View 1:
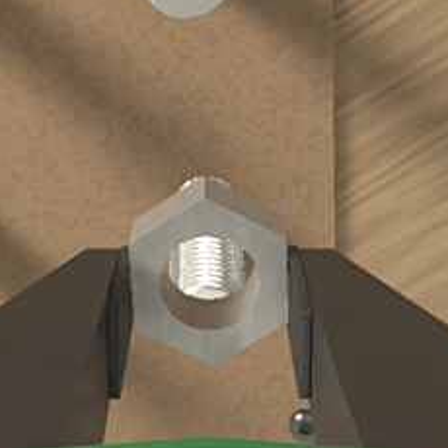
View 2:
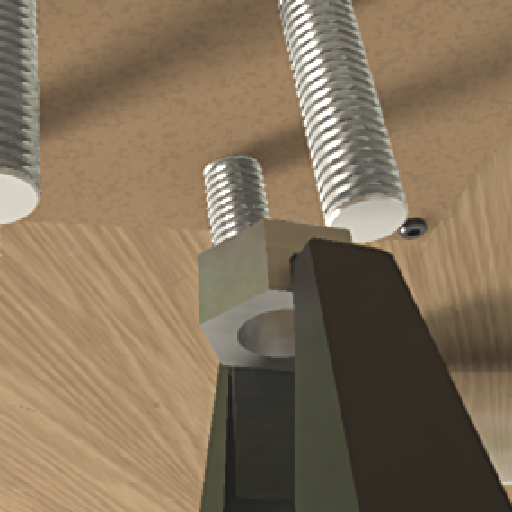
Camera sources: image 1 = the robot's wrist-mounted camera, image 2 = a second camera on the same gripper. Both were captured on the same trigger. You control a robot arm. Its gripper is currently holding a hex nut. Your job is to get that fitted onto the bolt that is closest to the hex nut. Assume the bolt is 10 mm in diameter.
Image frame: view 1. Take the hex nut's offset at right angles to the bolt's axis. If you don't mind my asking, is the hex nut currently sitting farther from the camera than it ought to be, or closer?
closer
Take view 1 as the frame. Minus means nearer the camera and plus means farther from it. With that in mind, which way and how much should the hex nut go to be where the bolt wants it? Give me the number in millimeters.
+12 mm
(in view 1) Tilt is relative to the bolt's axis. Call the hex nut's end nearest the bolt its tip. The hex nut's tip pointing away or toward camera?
away
